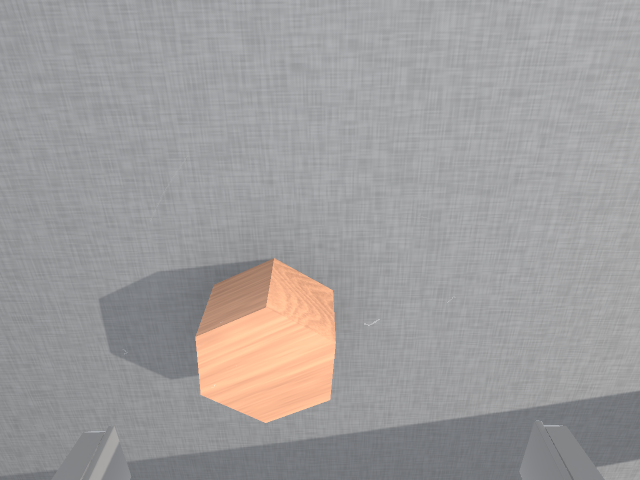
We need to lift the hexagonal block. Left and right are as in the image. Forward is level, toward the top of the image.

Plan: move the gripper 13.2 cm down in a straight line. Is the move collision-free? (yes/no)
yes
